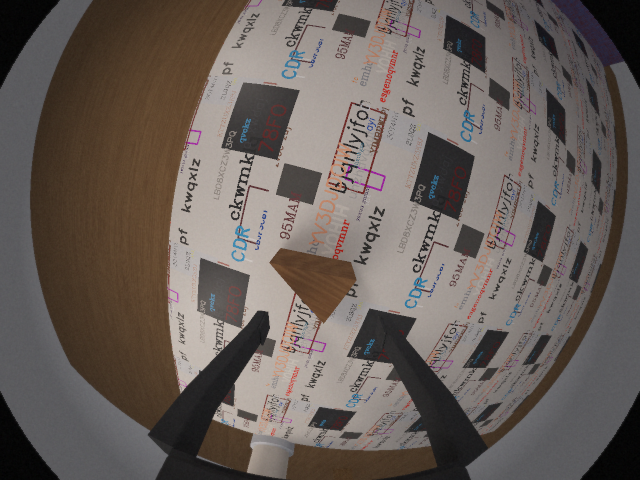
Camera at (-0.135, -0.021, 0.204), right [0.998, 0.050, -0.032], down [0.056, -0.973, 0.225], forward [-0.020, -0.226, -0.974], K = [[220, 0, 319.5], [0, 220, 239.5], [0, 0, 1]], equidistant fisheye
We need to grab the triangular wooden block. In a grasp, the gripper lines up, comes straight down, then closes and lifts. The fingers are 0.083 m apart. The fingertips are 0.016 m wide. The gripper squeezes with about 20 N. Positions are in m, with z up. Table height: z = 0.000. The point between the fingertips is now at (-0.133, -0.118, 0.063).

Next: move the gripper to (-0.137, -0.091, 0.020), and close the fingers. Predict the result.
It's held firmly, and lifts cleanly.

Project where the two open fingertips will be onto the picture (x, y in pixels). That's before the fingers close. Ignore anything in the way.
(274, 268) and (366, 271)
